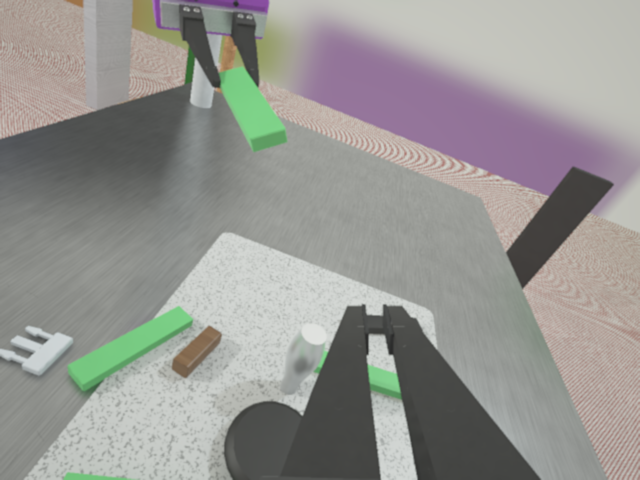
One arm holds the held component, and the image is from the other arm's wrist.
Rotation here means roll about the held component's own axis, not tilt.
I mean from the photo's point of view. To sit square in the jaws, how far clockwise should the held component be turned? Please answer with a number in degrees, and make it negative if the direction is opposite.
17

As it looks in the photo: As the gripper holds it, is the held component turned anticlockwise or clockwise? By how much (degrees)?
17 degrees anticlockwise
